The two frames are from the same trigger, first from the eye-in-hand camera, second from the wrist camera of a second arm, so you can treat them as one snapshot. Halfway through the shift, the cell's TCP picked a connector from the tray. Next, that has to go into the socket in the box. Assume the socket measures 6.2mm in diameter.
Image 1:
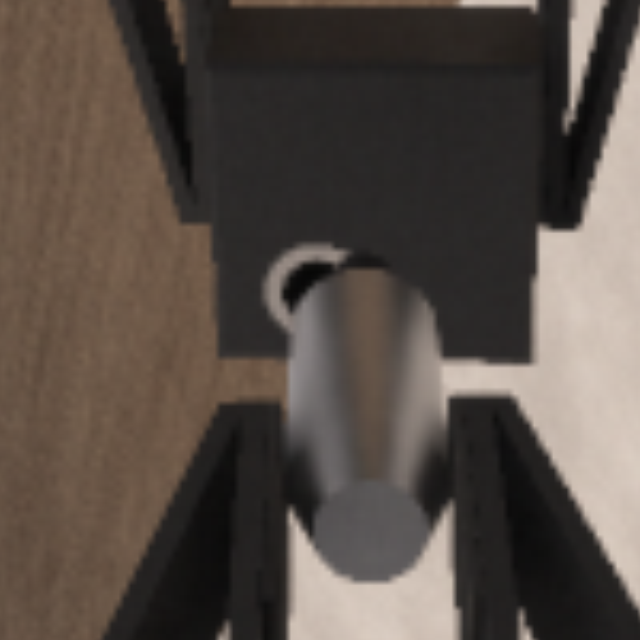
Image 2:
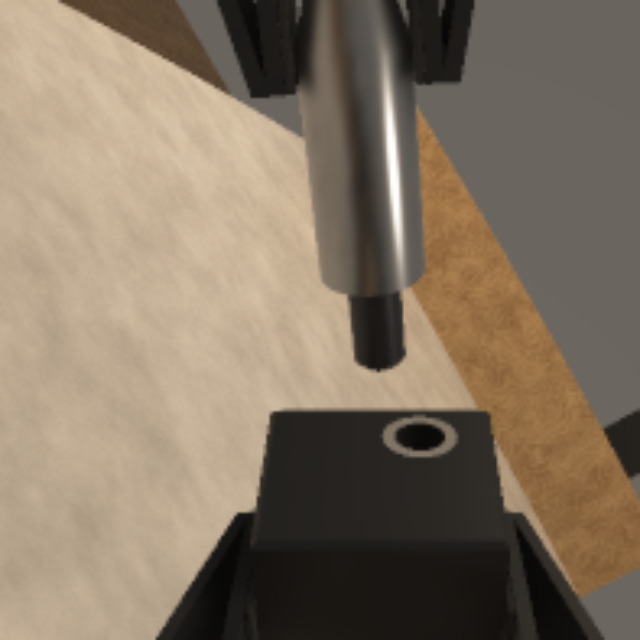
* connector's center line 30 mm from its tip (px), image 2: [357, 92]
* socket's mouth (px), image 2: [419, 436]
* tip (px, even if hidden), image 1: [362, 282]
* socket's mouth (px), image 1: [317, 292]

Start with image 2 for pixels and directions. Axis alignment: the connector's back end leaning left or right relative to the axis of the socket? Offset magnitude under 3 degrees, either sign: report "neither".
left

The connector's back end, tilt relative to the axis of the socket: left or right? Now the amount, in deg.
left, 4.0 degrees
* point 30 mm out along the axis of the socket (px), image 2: [425, 199]

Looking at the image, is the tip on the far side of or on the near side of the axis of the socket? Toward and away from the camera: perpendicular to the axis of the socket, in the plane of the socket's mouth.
near side
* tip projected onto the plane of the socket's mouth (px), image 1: [372, 209]
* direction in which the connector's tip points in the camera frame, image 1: [-0.02, -0.48, 0.88]
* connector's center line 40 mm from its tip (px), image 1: [369, 519]

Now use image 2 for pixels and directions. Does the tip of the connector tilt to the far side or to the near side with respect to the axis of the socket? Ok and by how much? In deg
far side, 4.3 degrees
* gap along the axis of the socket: 14.5 mm
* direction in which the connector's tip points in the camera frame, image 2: [0.07, 0.71, 0.70]

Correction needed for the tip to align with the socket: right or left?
right

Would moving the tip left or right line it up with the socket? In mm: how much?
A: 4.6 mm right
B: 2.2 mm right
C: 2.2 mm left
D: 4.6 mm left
A
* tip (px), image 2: [380, 361]
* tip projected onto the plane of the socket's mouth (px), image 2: [380, 473]
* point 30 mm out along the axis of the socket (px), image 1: [286, 468]
